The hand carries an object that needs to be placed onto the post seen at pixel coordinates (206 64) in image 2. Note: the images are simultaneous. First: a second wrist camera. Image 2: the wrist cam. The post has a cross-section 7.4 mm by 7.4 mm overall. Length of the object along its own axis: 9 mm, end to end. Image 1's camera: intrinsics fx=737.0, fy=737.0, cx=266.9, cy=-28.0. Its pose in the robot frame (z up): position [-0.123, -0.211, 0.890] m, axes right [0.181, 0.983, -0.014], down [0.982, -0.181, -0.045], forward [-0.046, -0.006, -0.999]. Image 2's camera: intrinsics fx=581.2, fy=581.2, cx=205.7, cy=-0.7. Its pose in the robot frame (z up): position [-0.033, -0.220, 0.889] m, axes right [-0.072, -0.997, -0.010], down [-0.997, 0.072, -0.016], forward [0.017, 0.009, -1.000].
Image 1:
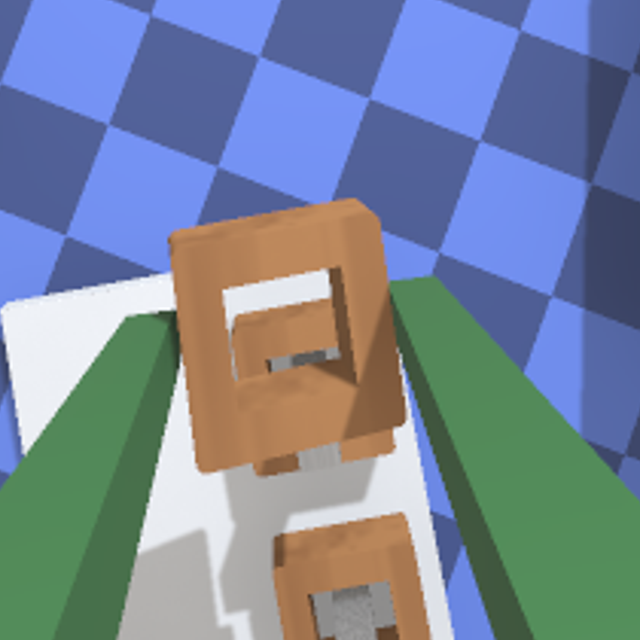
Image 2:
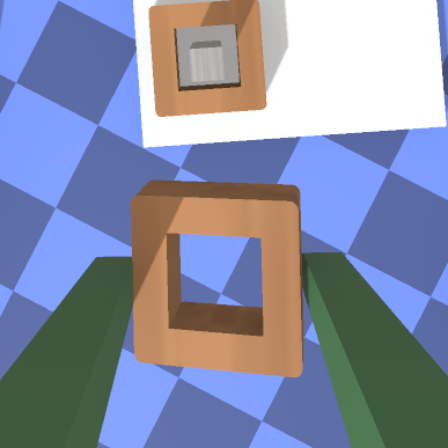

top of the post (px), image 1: (317, 447)
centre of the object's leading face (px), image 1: (278, 312)
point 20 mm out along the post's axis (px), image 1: (325, 528)
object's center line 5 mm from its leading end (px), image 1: (284, 326)
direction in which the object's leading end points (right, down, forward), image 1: [-0.17, 0.07, 0.98]
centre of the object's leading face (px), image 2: (223, 260)
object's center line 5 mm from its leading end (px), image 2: (218, 272)
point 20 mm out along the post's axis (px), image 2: (205, 74)
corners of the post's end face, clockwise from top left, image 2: (189, 49), (222, 46), (224, 79), (191, 82)
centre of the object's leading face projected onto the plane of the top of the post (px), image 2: (221, 213)
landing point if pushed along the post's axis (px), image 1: (278, 255)

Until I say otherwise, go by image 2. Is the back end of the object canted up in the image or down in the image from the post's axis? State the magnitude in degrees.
0 deg

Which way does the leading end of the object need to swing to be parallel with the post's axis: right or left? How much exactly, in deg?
left, 10 deg

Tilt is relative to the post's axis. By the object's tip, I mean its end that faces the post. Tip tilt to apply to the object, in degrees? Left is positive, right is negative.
+10°

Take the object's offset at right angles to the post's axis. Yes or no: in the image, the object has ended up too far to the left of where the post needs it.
No

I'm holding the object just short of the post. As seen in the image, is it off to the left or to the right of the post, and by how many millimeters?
To the right, 3.2 mm

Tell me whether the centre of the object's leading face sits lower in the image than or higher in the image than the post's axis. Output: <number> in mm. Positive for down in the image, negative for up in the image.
33.5

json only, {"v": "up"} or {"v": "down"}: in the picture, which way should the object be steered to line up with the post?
{"v": "up"}

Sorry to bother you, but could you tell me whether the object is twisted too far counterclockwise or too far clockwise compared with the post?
Clockwise

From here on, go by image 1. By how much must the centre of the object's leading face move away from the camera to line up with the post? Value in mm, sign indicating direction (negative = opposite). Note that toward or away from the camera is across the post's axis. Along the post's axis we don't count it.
33.3

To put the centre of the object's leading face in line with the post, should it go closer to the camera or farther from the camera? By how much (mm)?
farther, 33.3 mm
